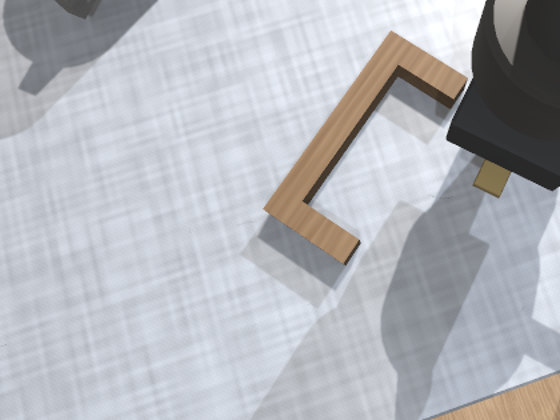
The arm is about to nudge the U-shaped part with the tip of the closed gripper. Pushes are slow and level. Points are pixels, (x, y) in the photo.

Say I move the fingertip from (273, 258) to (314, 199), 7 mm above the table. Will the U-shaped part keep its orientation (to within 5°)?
Yes
